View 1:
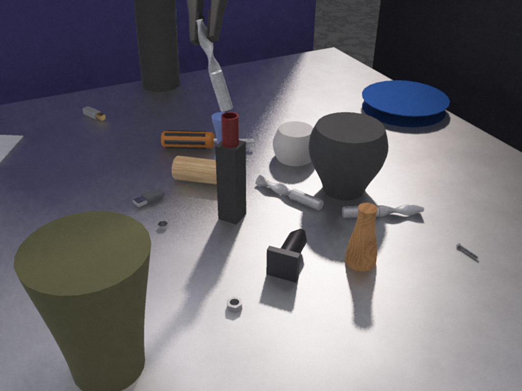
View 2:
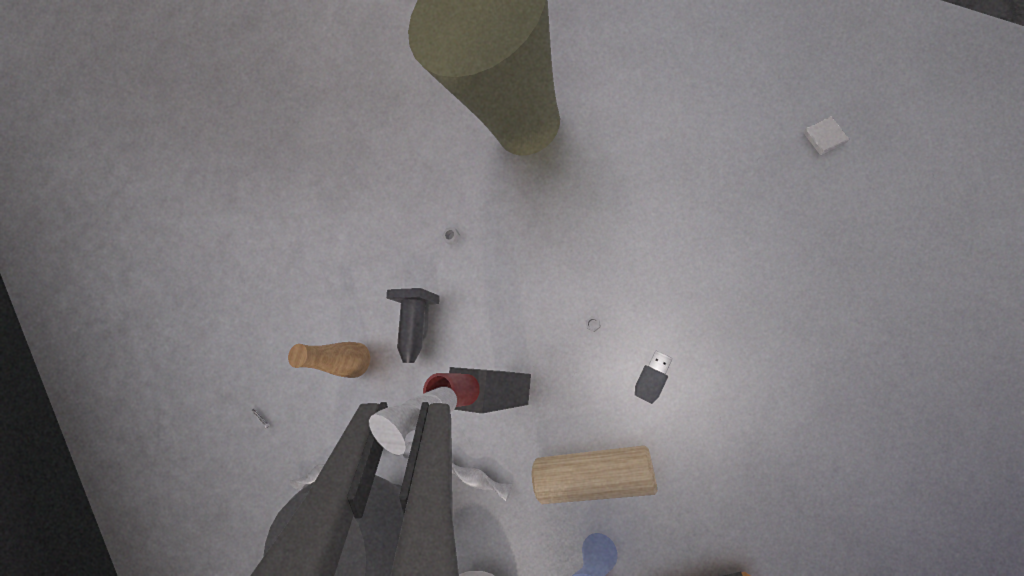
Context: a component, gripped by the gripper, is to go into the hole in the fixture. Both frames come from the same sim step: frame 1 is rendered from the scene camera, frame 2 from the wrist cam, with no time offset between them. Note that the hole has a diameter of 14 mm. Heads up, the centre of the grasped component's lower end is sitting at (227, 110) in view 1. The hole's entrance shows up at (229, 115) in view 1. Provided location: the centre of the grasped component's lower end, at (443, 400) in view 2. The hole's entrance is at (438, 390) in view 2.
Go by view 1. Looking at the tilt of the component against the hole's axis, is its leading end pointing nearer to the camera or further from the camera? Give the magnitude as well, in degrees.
Nearer, 10°
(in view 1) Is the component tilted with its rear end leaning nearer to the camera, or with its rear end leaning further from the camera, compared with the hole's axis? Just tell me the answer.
Further
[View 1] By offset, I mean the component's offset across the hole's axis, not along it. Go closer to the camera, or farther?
Closer.
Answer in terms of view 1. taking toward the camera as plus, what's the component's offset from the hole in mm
-6.0 mm
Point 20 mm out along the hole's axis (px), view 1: (229, 96)
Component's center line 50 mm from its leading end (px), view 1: (211, 60)
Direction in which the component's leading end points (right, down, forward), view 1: [0.27, 0.88, 0.40]
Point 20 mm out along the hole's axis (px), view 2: (416, 391)
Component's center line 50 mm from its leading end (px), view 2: (420, 414)
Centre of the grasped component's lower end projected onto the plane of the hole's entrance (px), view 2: (446, 400)
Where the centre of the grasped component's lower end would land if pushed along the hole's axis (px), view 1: (227, 113)
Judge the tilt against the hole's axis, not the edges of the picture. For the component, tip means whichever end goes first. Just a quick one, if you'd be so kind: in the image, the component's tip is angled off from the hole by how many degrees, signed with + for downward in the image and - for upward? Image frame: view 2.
-4°
